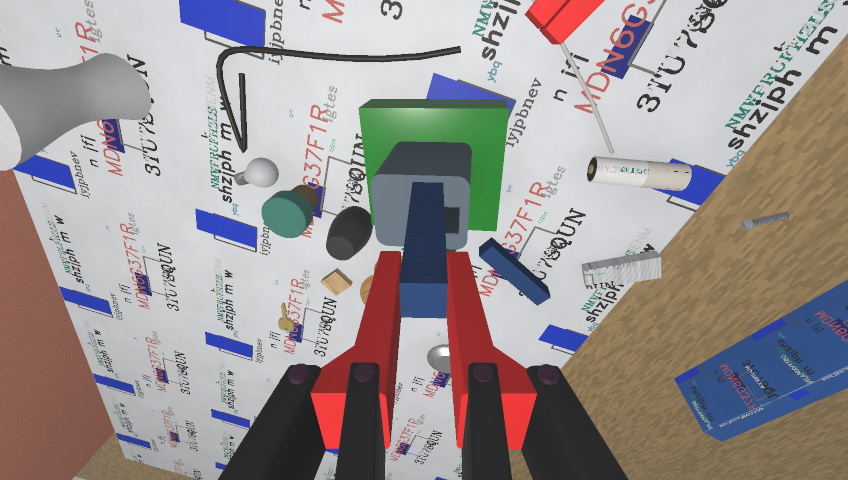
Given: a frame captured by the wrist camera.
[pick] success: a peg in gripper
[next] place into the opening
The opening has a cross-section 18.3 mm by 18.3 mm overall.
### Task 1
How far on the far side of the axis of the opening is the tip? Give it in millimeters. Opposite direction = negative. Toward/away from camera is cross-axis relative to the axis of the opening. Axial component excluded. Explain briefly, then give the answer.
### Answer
Tip at (427,196), opening at (444,220)
Gap along the axis ≈ 14.1 mm
Pushed straight in, it lands at (430,186)
Its miss has a component of 30.6 px toward the camera
Scale that way ≈ 1.47 px/mm
Offset = 30.6 / 1.47 = 20.8 mm
Answer: -20.8

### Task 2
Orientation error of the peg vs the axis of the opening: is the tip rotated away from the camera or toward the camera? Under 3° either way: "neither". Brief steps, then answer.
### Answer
If it were straight, the peg would be seen about 26° from end-on
It's seen about 26° from end-on
Its rear end leans 26 - 26 = 0°
Answer: neither

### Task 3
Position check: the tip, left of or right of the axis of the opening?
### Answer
left

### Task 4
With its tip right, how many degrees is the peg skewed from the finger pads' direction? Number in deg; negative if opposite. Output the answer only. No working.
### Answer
1
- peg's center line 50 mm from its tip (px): (425,246)
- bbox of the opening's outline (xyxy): [429, 207, 459, 234]
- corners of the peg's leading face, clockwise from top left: (412,182), (443,182), (442,209), (412,209)
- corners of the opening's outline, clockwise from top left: (429,207), (459,208), (458,234), (430,232)
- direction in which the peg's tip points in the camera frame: [0.03, -0.55, 0.83]
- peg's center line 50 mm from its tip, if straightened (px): (413,243)
